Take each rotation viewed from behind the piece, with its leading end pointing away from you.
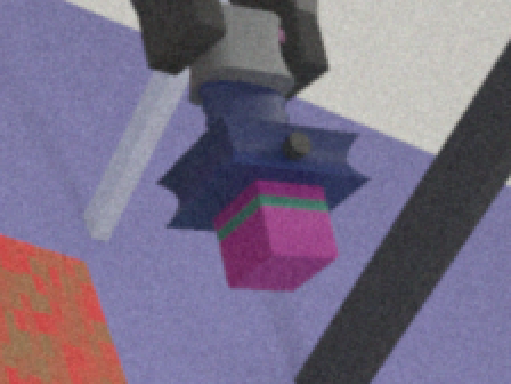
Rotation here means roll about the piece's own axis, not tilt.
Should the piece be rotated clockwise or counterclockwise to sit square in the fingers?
Counterclockwise
